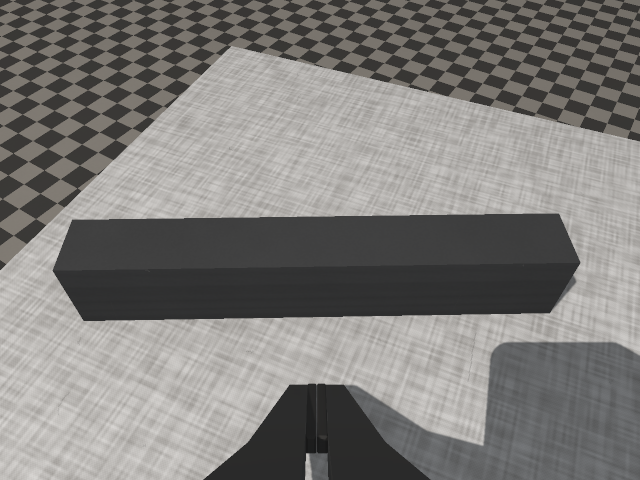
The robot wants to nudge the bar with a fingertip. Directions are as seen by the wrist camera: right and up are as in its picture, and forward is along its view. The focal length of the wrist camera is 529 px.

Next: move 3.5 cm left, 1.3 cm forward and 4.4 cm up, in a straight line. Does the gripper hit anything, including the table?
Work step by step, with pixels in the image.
Path of the gripper's tip: (316, 390) to (197, 225)
Height above the table: 0.7 cm to 2.6 cm
After 3.6 cm, a finger hits the bar at (219, 280).
Answer: Yes
